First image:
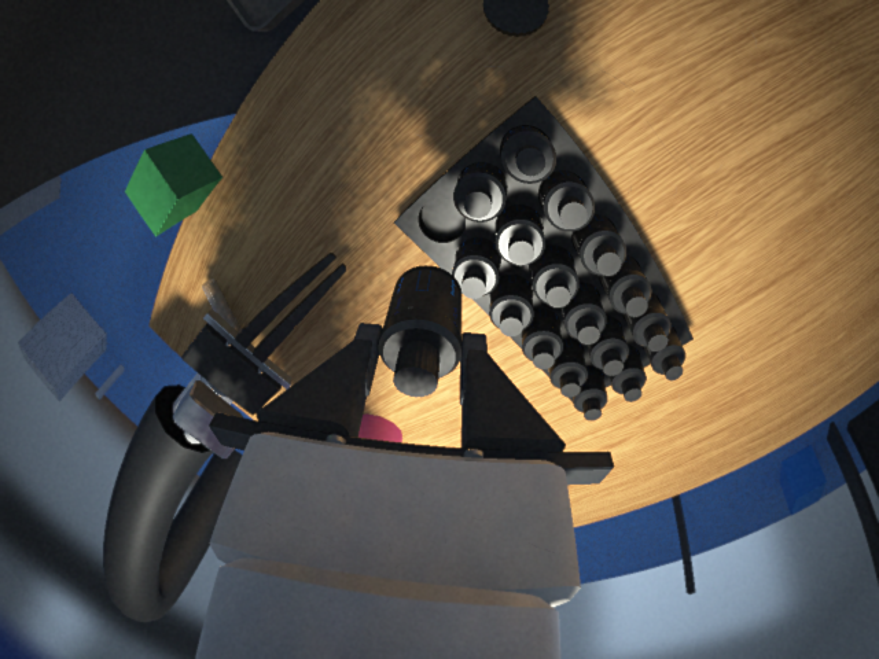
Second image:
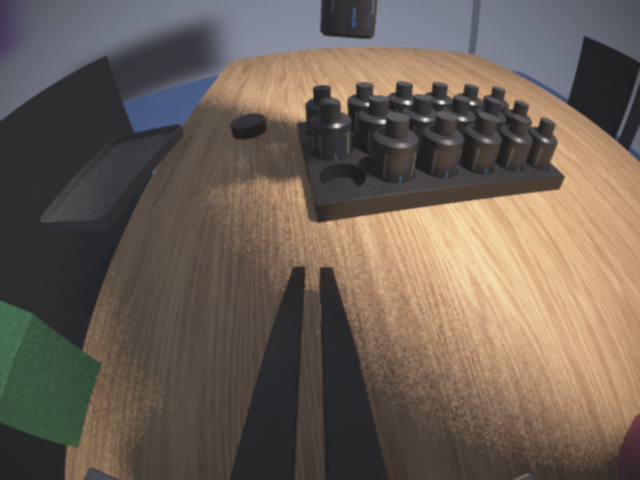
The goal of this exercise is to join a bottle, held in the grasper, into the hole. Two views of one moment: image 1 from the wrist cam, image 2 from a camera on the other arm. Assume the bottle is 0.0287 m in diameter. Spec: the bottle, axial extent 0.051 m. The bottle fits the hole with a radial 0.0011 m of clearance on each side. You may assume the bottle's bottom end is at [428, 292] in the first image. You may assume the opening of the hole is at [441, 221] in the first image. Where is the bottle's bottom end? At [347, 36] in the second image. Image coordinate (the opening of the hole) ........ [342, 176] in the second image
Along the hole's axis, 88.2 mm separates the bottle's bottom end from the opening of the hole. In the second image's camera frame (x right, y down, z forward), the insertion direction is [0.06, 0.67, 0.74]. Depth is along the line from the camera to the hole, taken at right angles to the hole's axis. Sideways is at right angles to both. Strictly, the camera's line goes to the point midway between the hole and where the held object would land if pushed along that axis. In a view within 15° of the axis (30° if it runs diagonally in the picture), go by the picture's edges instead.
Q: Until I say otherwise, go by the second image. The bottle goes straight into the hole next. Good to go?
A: No. Swing the bottle's rear end 5° left and 5° to the near side, pivoting on its leading end. Move the bottle 4.4 mm left and 7.6 mm to the near side. Then guide it straight in.
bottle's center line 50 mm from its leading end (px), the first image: [415, 379]
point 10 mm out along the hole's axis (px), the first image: [439, 226]
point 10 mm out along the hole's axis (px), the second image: [342, 163]
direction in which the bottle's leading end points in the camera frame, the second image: [-0.03, 0.73, 0.68]
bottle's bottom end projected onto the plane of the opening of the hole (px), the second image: [349, 169]
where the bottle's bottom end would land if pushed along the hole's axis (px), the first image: [455, 221]
